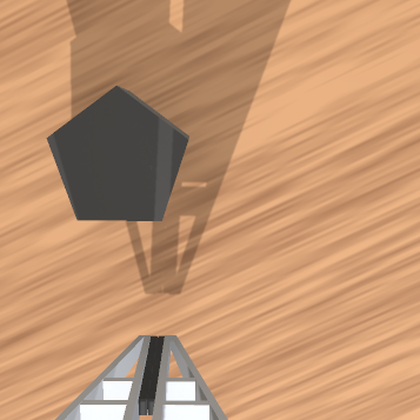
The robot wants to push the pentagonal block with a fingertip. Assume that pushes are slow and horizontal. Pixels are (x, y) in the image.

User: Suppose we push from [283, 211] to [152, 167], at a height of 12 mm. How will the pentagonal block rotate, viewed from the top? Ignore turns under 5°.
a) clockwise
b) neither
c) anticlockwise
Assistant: b
